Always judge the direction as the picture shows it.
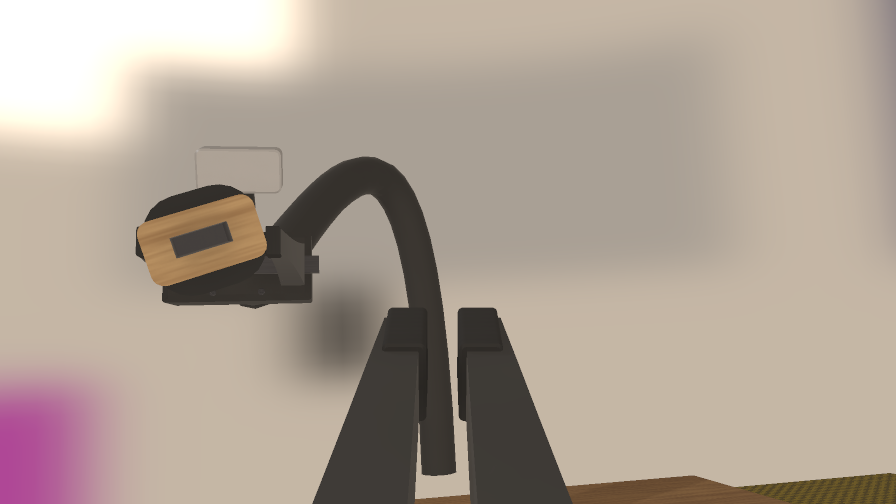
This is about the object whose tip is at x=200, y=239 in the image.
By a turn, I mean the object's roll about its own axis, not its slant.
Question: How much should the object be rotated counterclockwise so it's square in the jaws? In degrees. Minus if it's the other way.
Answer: -17
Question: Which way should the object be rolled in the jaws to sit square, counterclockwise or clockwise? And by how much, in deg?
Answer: Clockwise, 17°
